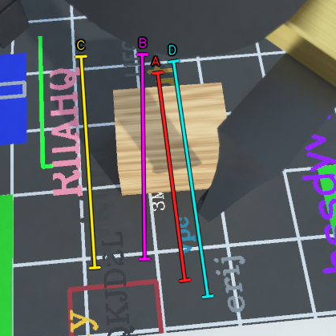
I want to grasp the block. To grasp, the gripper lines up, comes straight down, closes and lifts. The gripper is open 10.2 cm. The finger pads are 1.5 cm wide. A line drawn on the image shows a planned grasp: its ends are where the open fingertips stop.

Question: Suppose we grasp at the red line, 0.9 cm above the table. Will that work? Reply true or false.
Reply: true
